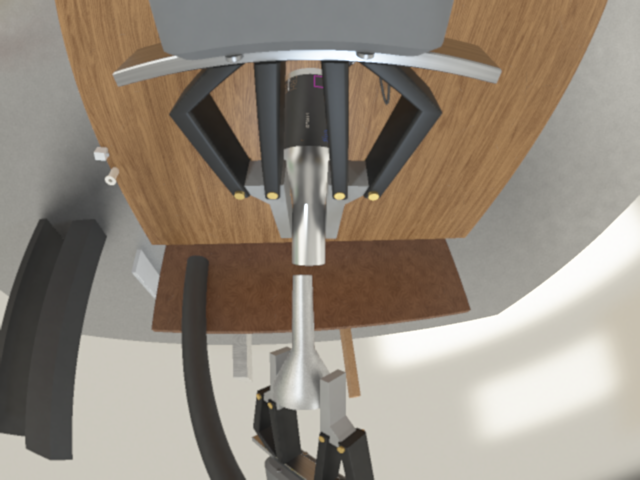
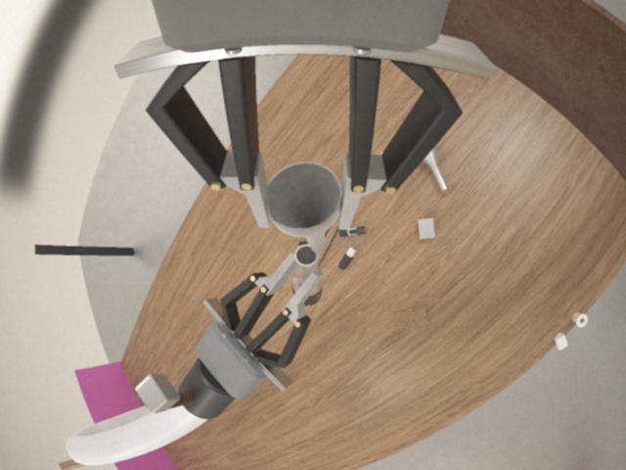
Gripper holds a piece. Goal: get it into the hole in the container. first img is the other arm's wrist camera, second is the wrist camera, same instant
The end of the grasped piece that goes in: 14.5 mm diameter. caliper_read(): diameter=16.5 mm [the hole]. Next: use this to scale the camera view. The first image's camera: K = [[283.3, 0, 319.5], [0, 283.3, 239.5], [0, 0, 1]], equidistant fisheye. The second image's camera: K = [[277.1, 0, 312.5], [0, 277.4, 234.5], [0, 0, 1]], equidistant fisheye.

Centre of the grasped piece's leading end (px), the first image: [302, 275]
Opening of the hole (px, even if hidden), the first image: [308, 262]
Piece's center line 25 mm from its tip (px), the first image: [302, 315]
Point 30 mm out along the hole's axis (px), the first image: [308, 311]
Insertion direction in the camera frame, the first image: [0.01, -1.00, -0.07]
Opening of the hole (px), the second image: [306, 255]
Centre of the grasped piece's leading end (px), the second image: [318, 245]
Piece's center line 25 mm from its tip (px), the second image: [314, 233]
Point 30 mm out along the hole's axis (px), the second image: [305, 238]
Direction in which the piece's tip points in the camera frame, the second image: [0.12, 0.37, 0.92]
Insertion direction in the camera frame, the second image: [-0.01, 0.47, 0.88]
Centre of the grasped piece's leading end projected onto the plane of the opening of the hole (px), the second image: [318, 250]
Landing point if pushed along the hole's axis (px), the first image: [302, 260]

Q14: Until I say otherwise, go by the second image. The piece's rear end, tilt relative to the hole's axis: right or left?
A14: Left

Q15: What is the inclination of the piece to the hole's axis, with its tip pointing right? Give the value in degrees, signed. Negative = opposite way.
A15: +7

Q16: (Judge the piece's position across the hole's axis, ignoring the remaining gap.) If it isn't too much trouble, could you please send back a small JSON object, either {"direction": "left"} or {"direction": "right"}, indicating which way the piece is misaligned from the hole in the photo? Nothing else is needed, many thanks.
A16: {"direction": "right"}

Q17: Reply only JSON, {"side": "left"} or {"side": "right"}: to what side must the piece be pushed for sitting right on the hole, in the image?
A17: {"side": "left"}

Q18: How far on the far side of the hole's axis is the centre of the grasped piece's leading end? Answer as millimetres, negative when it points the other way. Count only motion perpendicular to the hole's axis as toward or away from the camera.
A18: +4.0

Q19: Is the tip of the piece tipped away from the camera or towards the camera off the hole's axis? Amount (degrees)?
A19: Away, 7°

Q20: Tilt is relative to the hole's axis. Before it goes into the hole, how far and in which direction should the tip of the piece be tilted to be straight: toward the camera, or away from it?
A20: 7° toward the camera
